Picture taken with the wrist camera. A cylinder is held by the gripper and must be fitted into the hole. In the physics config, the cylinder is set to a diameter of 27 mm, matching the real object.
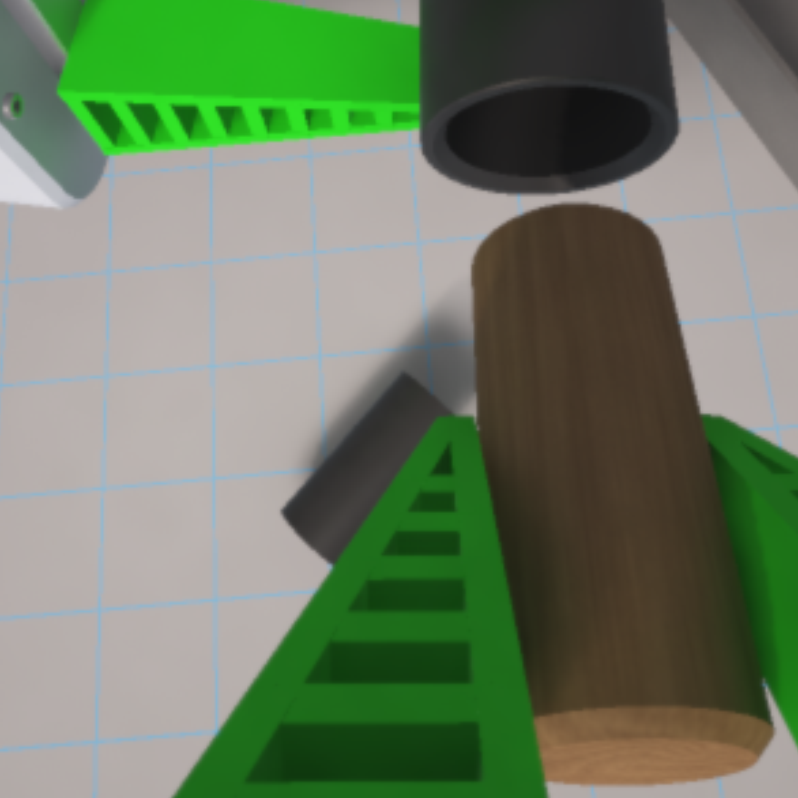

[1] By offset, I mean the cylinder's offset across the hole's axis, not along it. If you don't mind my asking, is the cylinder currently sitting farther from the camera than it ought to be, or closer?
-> closer

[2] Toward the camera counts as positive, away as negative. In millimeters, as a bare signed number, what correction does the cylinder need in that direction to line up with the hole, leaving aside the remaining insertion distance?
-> -6

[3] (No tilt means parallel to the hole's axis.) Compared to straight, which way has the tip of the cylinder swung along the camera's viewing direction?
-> Away from the camera

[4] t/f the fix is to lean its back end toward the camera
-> false

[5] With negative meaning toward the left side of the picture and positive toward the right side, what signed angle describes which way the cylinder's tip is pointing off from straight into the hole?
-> -3°

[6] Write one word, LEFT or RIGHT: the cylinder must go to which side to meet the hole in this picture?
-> LEFT

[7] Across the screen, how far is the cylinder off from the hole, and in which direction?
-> 1 mm to the right

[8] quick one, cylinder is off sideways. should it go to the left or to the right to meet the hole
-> to the left
